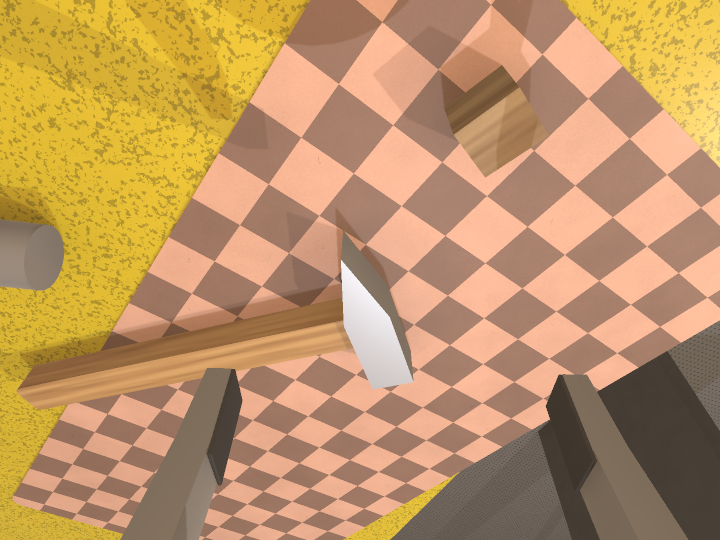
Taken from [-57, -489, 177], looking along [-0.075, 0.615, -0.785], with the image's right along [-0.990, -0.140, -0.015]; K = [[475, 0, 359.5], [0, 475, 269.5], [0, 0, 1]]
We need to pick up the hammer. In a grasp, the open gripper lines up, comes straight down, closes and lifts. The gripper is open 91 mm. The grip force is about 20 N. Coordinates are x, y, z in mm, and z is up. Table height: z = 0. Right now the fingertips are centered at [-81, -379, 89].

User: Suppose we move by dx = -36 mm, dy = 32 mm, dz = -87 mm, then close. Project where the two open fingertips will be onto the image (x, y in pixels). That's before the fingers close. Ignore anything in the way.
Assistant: [354, 287] and [543, 291]

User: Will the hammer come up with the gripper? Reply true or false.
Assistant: false
